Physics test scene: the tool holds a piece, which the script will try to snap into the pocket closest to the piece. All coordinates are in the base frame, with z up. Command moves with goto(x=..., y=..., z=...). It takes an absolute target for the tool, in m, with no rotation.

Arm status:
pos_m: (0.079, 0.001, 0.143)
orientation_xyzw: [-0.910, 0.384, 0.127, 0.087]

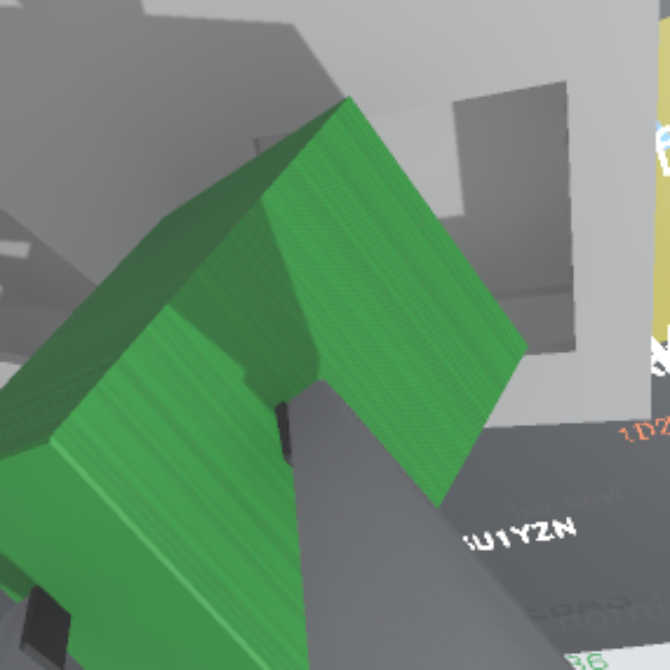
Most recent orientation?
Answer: [-0.910, 0.384, 0.127, 0.087]
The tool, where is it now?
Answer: (0.079, 0.001, 0.143)
